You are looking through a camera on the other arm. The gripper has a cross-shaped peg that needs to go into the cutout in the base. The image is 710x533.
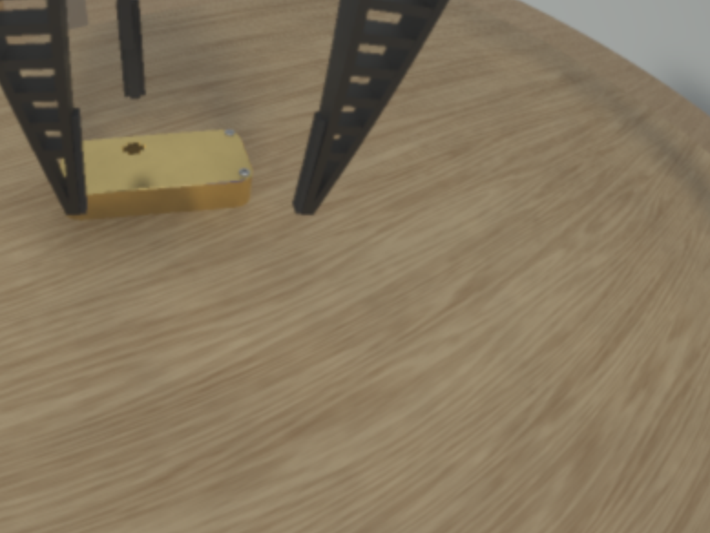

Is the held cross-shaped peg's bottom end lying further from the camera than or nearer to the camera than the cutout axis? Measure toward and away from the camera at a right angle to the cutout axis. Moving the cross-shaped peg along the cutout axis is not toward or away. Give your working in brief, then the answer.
Bottom at (134, 94), cutout at (133, 147)
Gap along the axis ≈ 29.2 mm
Pushed straight in, it lands at (138, 141)
Its miss has a component of 6.2 px further from the camera
Scale that way ≈ 1.01 px/mm
Offset = 6.2 / 1.01 = 6.1 mm
Answer: Further

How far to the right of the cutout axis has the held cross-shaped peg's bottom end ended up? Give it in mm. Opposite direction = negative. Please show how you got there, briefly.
Bottom at (134, 94), cutout at (133, 147)
Gap along the axis ≈ 29.2 mm
Pushed straight in, it lands at (138, 141)
Its miss has a component of 5.3 px to the right
Scale that way ≈ 1.83 px/mm
Offset = 5.3 / 1.83 = 2.9 mm
Answer: 2.9
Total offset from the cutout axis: 6.8 mm
